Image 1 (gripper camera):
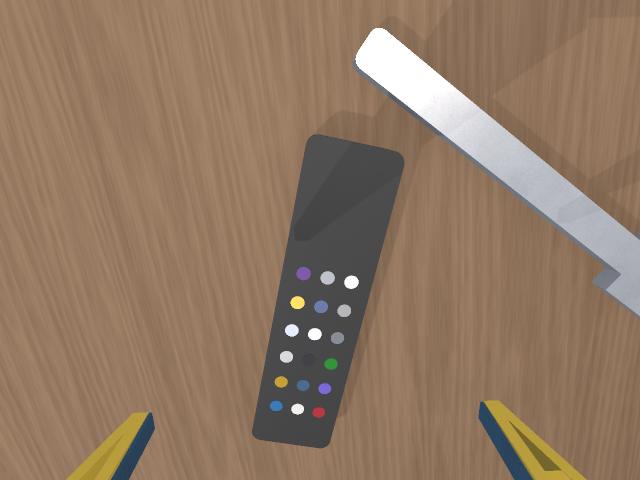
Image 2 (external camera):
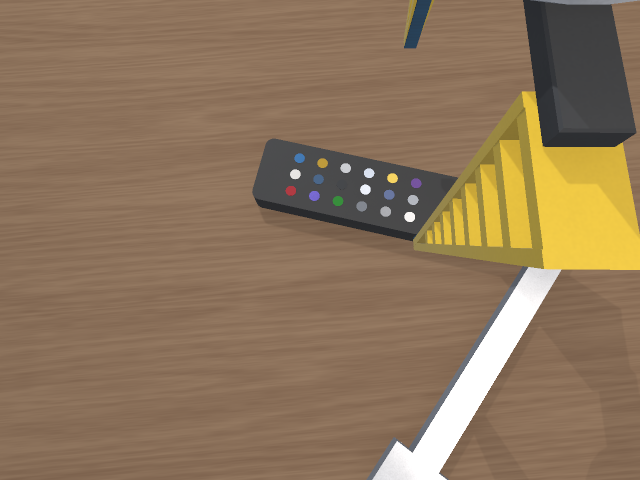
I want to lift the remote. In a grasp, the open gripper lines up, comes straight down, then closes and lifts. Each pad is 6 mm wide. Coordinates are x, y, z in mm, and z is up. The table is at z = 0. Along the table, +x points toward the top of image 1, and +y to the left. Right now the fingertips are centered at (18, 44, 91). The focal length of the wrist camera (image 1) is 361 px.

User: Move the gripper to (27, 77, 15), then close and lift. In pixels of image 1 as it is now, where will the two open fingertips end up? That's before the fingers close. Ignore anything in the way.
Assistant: (147, 289) and (349, 283)

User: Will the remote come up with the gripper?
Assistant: No

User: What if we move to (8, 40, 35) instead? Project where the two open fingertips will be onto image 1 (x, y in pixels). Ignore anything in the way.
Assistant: (214, 345) and (431, 338)

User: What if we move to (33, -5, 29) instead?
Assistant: (311, 289) and (527, 283)
